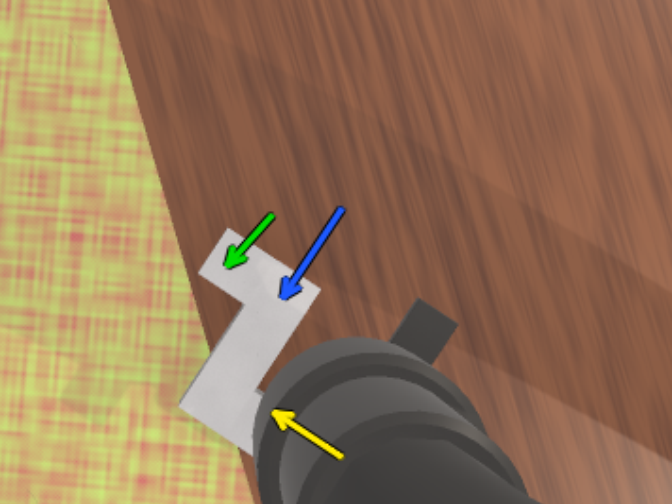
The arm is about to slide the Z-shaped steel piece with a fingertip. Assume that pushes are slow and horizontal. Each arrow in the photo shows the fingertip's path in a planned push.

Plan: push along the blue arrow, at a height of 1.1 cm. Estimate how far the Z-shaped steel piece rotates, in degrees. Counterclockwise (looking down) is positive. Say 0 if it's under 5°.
0
